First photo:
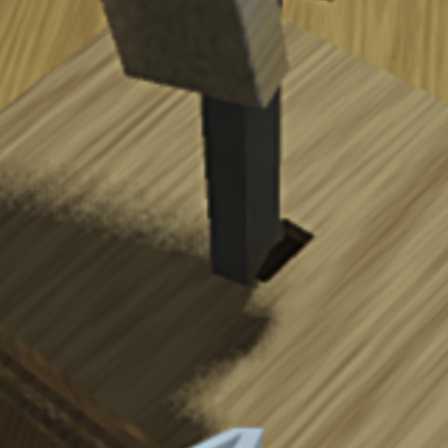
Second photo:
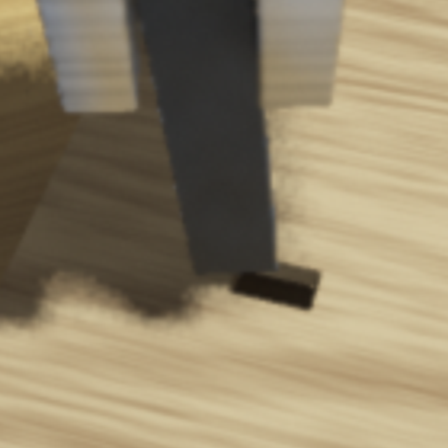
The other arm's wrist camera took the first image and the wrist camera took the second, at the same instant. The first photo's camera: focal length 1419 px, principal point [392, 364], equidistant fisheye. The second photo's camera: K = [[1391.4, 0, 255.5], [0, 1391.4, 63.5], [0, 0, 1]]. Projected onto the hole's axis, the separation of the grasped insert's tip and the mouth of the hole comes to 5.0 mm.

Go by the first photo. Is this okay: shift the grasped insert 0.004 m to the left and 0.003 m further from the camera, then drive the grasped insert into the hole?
No. That move goes the wrong way. Tilt the grasped insert's tail end 6.2 degrees to the left and 7.6 degrees further from the camera, pivoting on its lower end. Turn it 16.9 degrees clockwise, as seen from its tail end. Shift the grasped insert 0.004 m to the right and 0.003 m further from the camera. Then slide it straight in.
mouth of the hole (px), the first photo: [274, 250]
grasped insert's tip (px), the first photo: [246, 252]
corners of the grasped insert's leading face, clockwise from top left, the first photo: [244, 217], [281, 231], [248, 288], [211, 273]
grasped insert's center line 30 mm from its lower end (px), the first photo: [242, 129]
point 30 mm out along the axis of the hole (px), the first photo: [247, 114]
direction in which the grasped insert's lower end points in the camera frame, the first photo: [-0.07, 0.48, 0.87]
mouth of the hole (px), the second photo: [275, 281]
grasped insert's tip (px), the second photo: [235, 252]
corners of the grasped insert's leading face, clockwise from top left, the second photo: [193, 233], [276, 229], [278, 272], [193, 275]
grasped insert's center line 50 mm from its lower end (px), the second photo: [205, 50]
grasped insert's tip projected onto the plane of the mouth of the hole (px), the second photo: [236, 273]
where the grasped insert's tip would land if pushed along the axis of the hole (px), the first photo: [251, 272]
